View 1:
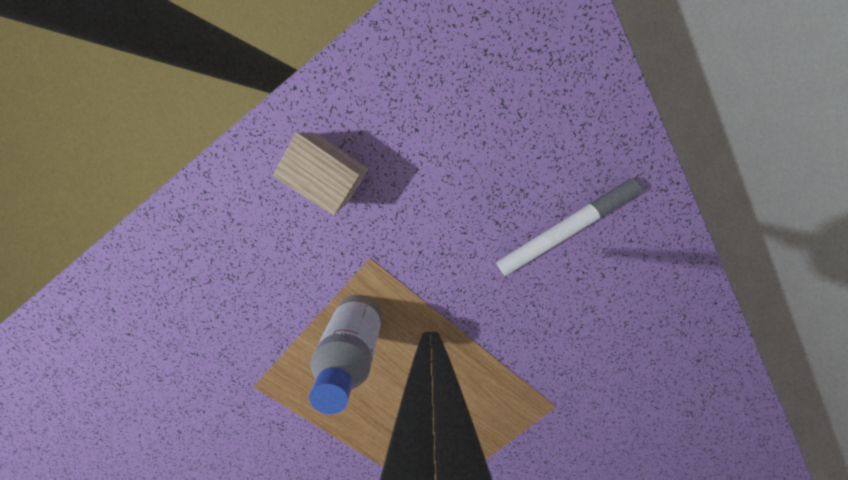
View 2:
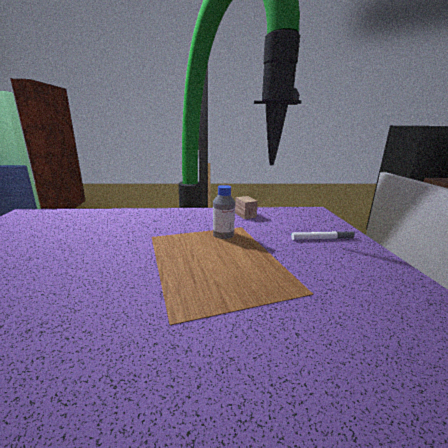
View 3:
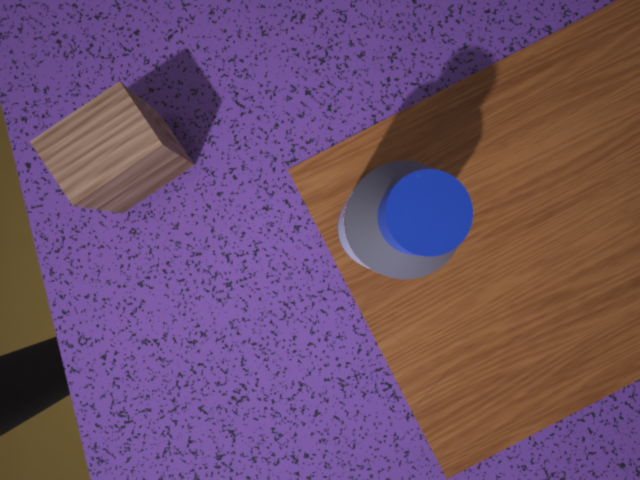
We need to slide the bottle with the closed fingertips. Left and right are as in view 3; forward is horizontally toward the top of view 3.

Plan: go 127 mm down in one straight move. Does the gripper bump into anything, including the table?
No.
